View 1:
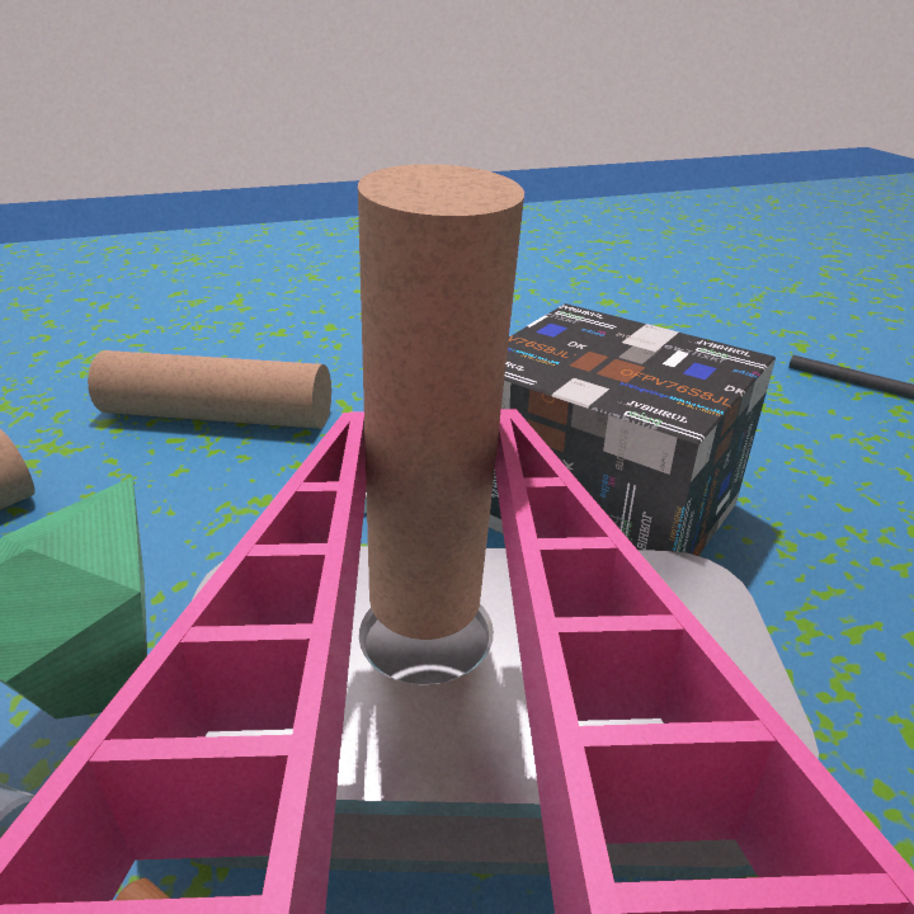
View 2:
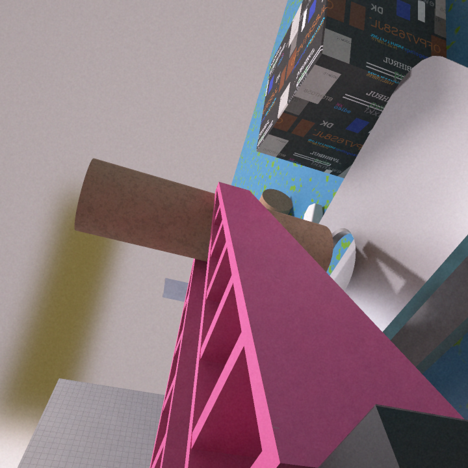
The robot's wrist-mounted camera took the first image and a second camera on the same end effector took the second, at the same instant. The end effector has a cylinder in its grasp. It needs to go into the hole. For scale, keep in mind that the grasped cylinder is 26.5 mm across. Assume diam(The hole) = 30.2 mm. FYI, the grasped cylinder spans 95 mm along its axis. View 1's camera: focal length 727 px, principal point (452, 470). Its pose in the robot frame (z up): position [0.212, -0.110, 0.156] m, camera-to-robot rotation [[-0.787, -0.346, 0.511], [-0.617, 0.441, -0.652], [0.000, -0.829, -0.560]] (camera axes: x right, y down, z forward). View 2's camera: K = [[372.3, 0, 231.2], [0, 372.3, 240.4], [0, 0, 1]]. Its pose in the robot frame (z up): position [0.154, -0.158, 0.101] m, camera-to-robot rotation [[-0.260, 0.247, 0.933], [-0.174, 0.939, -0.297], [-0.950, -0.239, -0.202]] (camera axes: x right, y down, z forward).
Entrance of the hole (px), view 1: (426, 630)
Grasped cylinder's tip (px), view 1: (425, 595)
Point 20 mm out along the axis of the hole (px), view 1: (424, 567)
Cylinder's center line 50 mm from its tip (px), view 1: (432, 421)
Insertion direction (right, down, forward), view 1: [0.00, 0.83, 0.56]
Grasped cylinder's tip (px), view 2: (315, 255)
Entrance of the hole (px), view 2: (333, 264)
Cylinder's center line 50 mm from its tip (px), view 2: (204, 225)
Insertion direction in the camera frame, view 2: [0.95, 0.24, 0.20]
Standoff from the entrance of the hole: 0.77 cm
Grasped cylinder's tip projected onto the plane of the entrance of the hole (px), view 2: (331, 259)
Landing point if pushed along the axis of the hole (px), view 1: (425, 618)
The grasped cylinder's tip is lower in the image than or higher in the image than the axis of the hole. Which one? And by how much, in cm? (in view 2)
Higher, 0.20 cm
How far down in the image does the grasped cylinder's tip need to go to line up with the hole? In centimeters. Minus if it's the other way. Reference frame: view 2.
0.20
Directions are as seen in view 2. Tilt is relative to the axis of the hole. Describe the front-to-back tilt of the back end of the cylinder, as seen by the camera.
Leaning toward the camera
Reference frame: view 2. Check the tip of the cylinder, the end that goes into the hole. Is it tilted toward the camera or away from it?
Away from it
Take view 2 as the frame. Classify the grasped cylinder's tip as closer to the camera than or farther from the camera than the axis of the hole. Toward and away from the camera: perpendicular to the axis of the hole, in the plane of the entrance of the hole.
Farther
